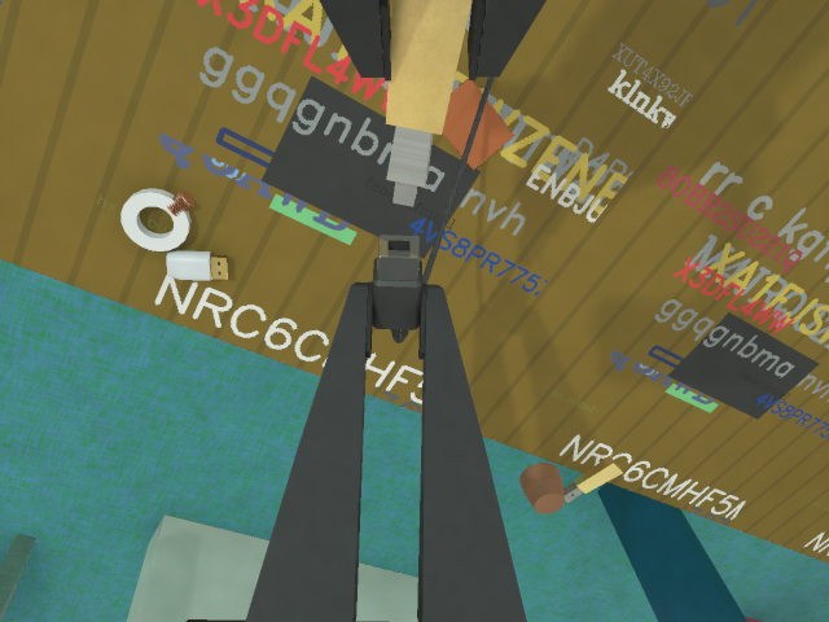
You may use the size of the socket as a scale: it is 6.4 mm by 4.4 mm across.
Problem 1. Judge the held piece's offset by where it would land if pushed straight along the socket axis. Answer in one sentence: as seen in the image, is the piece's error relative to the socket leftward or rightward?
Its error is rightward.
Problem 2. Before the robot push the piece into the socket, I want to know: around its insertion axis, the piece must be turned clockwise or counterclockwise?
Counterclockwise
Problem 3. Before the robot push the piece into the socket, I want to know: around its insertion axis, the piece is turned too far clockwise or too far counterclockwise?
Too far clockwise
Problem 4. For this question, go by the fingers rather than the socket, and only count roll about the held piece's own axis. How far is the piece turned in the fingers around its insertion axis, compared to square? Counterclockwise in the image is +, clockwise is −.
-9°
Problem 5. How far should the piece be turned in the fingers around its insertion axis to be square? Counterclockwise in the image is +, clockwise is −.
9°
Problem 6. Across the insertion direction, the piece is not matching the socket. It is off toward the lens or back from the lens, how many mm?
Back from the lens, 2.2 mm.
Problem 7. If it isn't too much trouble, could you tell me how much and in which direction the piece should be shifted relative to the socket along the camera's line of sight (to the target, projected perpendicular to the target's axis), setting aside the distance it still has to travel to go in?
2.2 mm toward the camera
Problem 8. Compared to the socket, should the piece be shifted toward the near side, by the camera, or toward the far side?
Toward the near side, 2.2 mm.
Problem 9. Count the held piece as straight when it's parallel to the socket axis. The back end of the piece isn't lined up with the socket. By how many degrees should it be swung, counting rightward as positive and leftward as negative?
-5°
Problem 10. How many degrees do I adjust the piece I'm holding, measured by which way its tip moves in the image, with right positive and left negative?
5°
